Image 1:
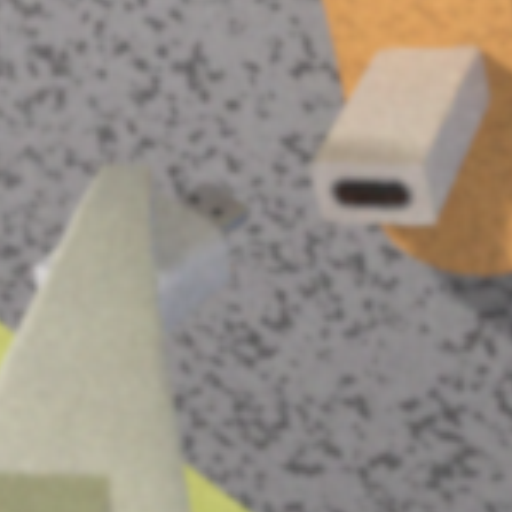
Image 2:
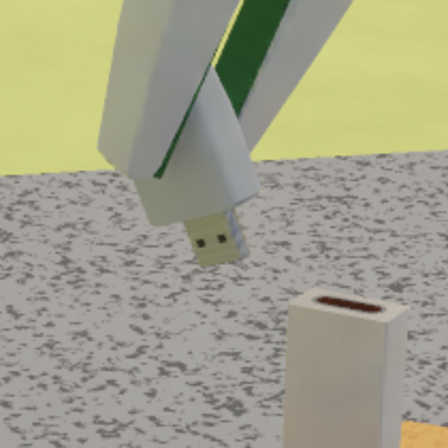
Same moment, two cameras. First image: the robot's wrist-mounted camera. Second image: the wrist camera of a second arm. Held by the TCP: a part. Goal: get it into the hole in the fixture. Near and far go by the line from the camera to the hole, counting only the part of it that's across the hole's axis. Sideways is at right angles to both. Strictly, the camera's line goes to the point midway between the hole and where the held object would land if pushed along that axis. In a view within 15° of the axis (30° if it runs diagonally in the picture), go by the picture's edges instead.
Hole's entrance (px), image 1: [371, 193]
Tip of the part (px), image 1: [225, 199]
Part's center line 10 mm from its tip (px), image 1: [167, 244]
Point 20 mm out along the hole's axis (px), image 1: [319, 294]
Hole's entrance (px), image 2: [349, 304]
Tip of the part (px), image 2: [226, 262]
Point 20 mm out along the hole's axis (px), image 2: [357, 151]
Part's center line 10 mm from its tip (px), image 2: [198, 188]
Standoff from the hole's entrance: 2.5 mm
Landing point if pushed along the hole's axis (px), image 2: [225, 280]
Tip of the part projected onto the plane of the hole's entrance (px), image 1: [233, 188]
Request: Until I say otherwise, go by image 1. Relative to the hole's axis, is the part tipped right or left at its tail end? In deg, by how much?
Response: 17° left
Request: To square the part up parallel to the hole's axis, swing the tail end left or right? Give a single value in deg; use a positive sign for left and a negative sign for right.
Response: -17
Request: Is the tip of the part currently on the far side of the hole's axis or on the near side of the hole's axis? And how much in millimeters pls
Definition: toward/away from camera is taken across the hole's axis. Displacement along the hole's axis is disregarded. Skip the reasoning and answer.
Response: 10.3 mm to the far side
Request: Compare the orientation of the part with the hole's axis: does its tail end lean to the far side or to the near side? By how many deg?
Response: 17° to the far side
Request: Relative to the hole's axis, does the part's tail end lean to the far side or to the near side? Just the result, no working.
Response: Far side
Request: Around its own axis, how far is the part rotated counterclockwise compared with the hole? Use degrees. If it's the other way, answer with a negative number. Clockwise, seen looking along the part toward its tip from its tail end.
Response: -11
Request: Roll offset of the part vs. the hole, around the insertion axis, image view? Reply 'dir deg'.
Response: cw 11
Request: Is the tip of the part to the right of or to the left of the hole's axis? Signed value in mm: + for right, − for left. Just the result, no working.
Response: -14.0
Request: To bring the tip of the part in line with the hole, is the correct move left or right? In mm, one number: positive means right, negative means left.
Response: 14.0
